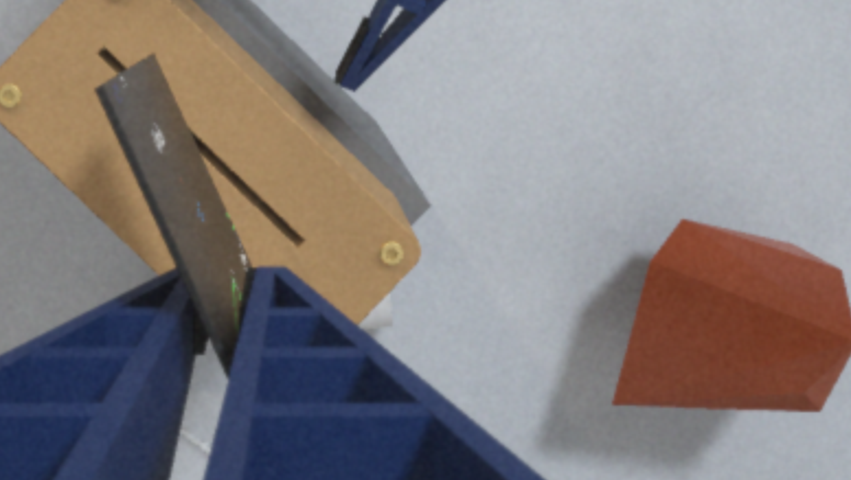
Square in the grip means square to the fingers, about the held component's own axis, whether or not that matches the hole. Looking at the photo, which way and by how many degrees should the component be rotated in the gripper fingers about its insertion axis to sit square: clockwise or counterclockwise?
clockwise, 25.0°
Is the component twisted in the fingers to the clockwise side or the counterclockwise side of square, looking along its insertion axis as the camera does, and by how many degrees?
the counterclockwise side, 25.0 degrees
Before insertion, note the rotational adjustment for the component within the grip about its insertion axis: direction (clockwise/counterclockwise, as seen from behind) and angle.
Clockwise, 25.0°
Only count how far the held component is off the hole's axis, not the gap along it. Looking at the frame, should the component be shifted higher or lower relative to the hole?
Higher
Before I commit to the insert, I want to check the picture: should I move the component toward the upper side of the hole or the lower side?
Move it toward the upper side in the picture.
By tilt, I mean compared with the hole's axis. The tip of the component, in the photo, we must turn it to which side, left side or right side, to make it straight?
right
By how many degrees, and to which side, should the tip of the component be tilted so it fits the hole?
3.2° to the right
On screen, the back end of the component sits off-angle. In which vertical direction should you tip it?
Down
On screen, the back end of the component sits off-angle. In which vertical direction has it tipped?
Up
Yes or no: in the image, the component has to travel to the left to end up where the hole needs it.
Yes
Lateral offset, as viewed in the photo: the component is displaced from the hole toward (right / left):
Right
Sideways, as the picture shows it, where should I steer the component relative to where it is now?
Further left
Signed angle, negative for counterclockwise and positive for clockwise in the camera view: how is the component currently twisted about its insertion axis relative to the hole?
21.0°
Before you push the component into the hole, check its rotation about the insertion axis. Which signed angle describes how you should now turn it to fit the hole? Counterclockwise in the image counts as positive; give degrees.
+21.0°
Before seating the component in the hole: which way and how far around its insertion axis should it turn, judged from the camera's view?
counterclockwise 21.0°
